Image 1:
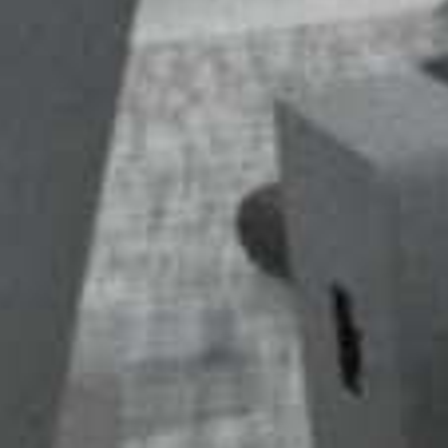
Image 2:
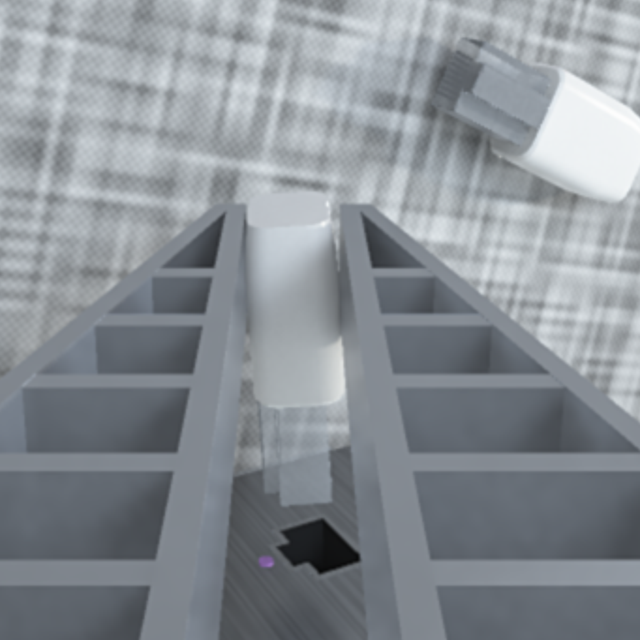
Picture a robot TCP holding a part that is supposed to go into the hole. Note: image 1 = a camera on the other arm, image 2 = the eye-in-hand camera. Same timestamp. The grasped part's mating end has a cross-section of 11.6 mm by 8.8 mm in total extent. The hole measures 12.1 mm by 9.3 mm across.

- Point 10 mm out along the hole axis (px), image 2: (320, 480)
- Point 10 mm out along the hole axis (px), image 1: (256, 357)
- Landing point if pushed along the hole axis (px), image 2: (307, 557)
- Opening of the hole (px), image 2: (321, 545)
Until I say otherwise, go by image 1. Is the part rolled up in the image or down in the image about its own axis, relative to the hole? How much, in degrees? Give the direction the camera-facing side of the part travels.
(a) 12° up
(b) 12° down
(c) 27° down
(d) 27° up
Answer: c
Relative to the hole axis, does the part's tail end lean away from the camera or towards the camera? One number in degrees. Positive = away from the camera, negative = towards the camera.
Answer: -3
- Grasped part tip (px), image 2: (305, 481)
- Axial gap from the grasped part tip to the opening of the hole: 11.6 mm
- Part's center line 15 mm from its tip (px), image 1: (110, 382)
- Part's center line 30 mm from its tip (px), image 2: (292, 271)
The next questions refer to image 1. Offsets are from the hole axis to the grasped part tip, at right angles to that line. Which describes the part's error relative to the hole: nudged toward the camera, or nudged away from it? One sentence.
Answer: It's nudged toward the camera.
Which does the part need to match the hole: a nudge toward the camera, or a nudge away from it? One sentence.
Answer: It needs a nudge away from the camera.
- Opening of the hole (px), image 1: (346, 339)
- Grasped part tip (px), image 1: (247, 353)
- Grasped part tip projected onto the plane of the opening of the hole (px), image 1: (353, 332)
